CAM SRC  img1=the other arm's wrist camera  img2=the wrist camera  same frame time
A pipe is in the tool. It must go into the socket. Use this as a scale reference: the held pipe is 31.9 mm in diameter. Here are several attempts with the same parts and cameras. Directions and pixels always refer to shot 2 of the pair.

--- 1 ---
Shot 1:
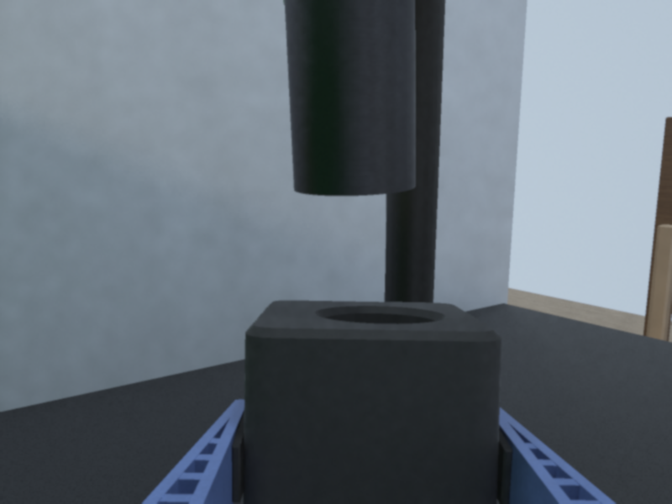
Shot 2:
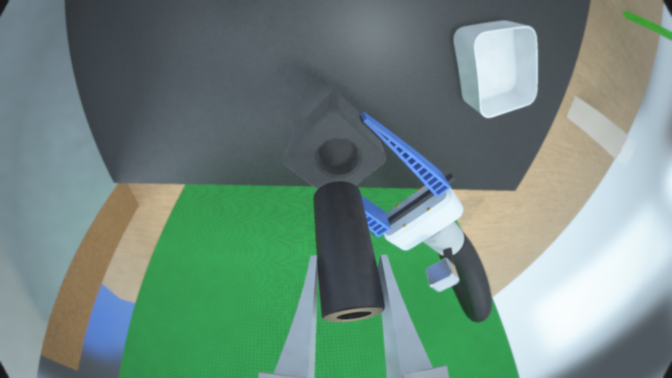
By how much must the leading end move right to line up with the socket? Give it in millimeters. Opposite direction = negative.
1.1

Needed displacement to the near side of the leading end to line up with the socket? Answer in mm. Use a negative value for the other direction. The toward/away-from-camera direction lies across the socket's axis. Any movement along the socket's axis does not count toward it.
10.1

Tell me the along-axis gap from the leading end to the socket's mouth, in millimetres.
34.2 mm

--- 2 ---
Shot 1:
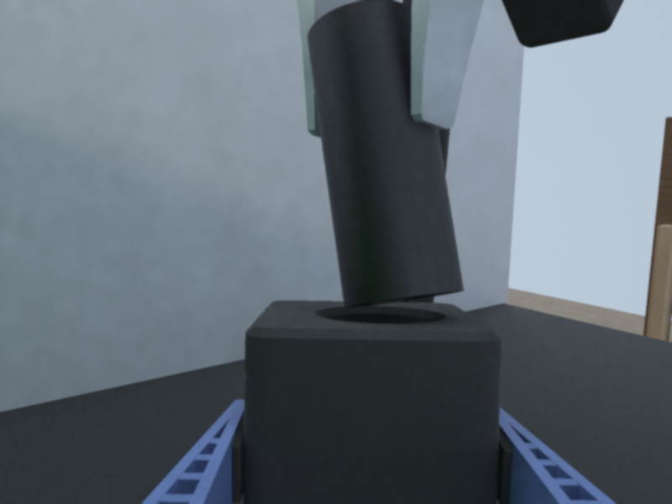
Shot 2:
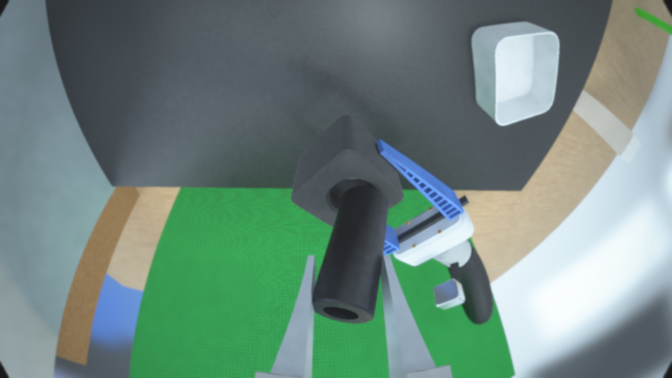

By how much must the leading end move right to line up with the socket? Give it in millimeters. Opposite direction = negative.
-8.3

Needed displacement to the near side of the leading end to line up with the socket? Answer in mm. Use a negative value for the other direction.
1.2

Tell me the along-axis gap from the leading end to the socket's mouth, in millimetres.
4.8 mm

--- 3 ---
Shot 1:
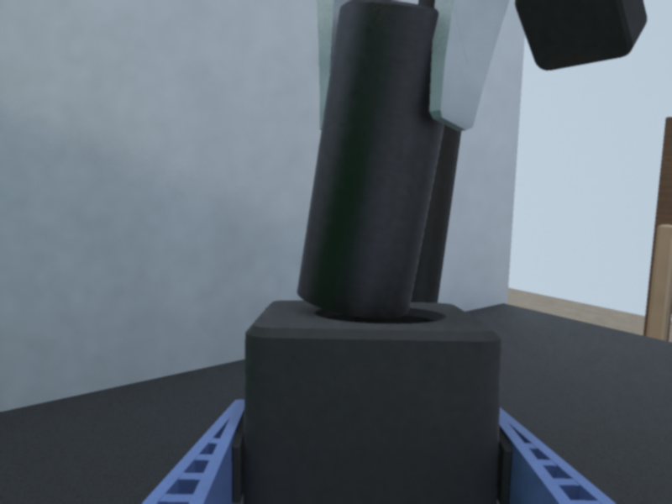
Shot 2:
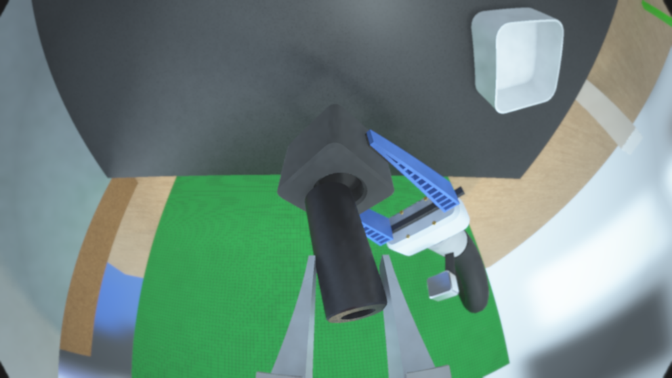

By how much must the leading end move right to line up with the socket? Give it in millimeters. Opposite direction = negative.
7.5

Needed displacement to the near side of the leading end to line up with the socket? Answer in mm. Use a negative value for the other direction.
3.0

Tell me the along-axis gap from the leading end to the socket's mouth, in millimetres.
3.4 mm

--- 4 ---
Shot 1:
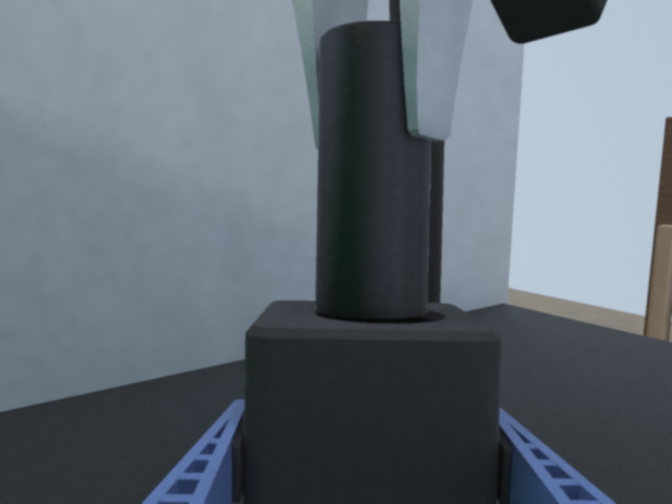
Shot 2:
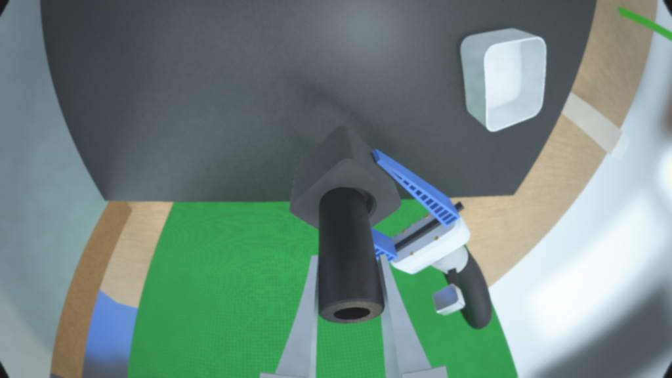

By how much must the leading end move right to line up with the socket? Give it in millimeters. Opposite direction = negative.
5.5

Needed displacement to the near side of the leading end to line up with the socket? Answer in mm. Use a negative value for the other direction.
-3.4

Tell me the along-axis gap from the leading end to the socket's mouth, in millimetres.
0.1 mm
